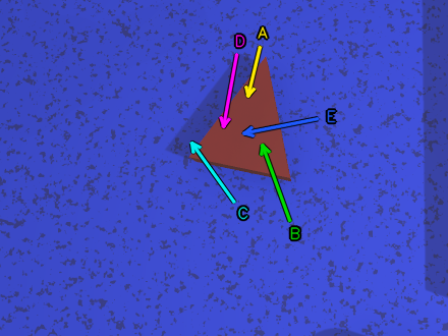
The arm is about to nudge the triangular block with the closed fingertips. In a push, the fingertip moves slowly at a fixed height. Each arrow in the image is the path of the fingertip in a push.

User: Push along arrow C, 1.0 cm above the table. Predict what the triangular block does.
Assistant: It slides, and turns clockwise by about 35° (seen from above).

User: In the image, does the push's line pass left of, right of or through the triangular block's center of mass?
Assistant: Left of it

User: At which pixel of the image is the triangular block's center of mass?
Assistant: [250, 132]

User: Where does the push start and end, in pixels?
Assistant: From [234, 201] to [191, 143]
